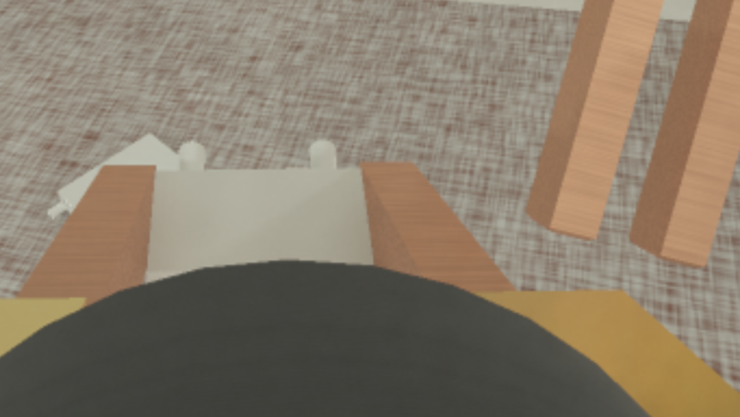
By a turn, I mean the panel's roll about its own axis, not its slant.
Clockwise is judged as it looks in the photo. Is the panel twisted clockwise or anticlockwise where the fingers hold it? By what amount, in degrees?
0 deg
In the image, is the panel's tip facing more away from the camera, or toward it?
away
